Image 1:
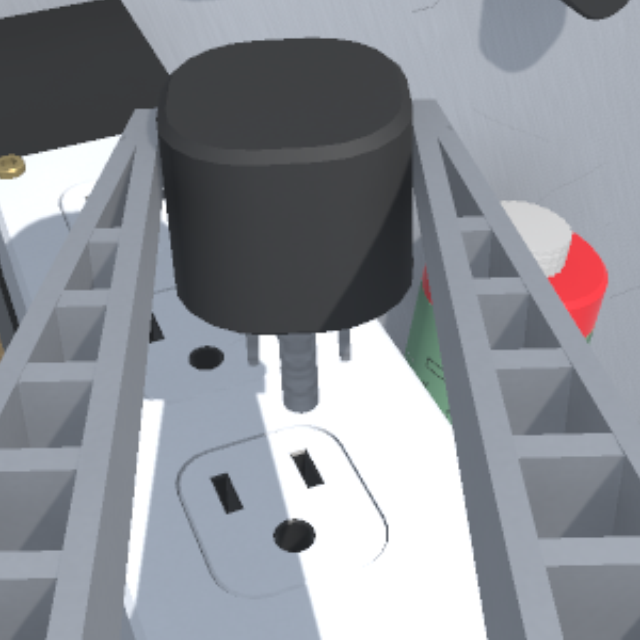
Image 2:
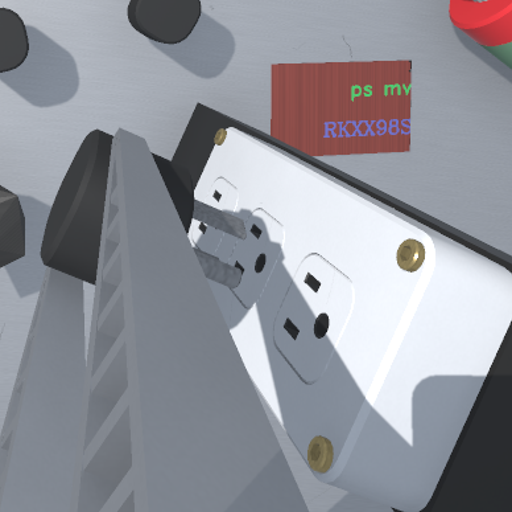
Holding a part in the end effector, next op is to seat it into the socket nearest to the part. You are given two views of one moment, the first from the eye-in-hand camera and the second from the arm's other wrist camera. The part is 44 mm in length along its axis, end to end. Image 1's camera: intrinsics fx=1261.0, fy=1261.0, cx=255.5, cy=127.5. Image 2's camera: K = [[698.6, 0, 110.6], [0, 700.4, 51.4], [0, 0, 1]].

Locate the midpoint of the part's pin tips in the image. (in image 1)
(300, 374)
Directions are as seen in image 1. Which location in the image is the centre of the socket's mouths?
(279, 505)
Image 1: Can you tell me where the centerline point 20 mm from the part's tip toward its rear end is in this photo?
(292, 254)
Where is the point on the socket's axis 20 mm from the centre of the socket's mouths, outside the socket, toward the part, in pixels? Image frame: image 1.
(274, 403)
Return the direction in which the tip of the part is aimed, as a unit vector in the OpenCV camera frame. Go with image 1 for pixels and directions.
[0.06, 0.87, 0.49]
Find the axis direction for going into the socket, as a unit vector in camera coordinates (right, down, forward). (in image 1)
[0.04, 0.85, 0.52]
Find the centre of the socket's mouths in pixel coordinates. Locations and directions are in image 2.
(310, 314)
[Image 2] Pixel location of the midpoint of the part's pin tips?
(234, 263)
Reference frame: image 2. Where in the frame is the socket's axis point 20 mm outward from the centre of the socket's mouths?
(239, 285)
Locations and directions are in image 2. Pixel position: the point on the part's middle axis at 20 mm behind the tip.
(159, 231)
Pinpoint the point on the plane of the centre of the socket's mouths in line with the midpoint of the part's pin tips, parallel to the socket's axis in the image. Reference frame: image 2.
(315, 296)
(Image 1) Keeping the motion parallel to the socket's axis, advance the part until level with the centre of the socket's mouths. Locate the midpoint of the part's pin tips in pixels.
(303, 491)
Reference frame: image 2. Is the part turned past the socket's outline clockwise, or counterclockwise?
clockwise
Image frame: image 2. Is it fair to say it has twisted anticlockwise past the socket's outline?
No
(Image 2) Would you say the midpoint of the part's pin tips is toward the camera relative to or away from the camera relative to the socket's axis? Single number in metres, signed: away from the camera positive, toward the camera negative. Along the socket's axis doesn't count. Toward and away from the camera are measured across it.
0.000
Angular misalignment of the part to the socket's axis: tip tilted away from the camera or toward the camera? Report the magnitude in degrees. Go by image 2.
3° toward
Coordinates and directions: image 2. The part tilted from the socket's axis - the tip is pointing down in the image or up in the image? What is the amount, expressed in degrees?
0°
